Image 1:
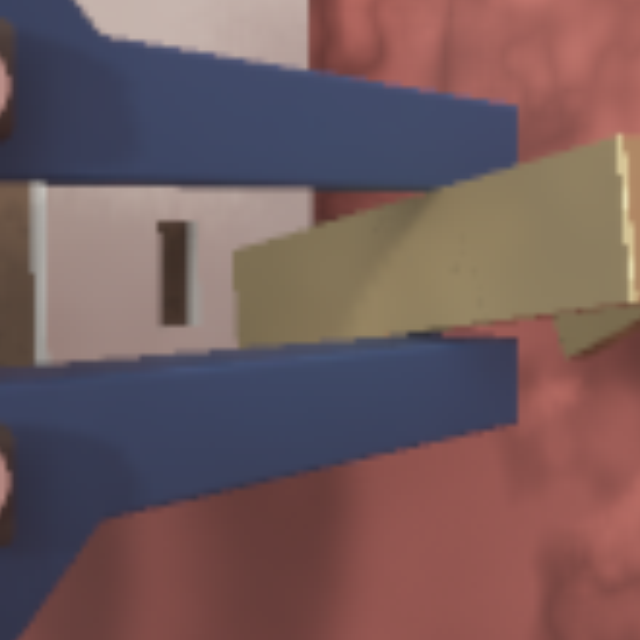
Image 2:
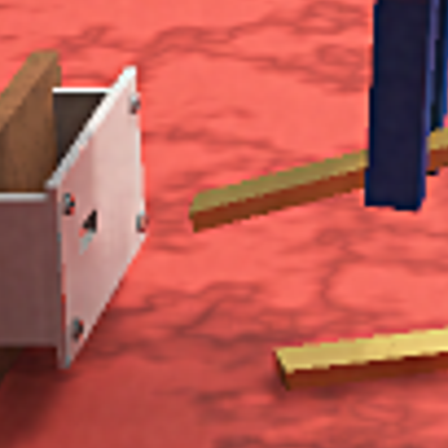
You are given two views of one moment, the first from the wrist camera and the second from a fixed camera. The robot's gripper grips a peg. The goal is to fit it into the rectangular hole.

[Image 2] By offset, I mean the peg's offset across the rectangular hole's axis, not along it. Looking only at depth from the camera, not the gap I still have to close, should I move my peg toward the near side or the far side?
Toward the far side.
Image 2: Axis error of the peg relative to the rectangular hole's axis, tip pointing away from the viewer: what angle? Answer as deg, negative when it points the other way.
1
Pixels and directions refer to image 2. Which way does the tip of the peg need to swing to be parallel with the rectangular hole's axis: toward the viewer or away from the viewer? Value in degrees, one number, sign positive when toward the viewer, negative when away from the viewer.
1
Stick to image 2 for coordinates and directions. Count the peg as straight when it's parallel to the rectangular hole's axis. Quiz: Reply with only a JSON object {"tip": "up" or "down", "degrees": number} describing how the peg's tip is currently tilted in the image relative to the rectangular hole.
{"tip": "down", "degrees": 16}
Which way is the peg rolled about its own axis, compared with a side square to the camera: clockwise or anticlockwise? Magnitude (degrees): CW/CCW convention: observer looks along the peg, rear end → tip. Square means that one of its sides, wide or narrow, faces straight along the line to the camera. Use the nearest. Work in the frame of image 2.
Hard to tell from this view: somewhere between 13° clockwise and 23° anticlockwise. A closer look or another angle would help.
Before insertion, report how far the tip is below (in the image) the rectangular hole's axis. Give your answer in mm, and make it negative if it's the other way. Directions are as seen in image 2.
-3.6
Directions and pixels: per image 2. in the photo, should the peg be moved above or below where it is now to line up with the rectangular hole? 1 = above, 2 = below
2
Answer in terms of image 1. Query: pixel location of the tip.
[252, 302]
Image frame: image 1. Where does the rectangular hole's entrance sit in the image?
[179, 273]
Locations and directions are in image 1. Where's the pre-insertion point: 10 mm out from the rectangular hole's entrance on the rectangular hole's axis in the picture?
[232, 272]
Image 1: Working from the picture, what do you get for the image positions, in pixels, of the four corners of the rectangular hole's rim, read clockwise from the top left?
[158, 219], [198, 219], [200, 325], [160, 327]
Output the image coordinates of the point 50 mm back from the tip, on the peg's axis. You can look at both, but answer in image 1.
[492, 251]
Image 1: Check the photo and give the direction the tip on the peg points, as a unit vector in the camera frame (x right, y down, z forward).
[-0.54, 0.12, 0.83]
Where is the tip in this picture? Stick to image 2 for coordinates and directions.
[194, 213]
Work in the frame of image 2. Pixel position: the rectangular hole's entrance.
[88, 230]
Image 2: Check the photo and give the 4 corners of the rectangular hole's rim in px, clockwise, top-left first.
[95, 205], [96, 231], [82, 255], [80, 229]
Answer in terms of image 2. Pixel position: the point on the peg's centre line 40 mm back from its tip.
[406, 157]
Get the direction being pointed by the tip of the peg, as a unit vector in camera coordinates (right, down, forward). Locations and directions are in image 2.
[-0.95, 0.24, 0.19]
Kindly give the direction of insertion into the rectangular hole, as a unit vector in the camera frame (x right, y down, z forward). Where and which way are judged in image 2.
[-0.98, -0.03, 0.17]
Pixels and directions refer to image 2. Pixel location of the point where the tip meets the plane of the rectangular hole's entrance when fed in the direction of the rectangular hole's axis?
[83, 210]
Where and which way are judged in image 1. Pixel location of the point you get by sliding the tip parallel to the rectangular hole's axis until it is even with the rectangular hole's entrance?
[139, 302]
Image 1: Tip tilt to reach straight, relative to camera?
15° toward the camera.
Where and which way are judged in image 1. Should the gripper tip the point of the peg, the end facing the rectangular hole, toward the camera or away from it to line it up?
Toward the camera
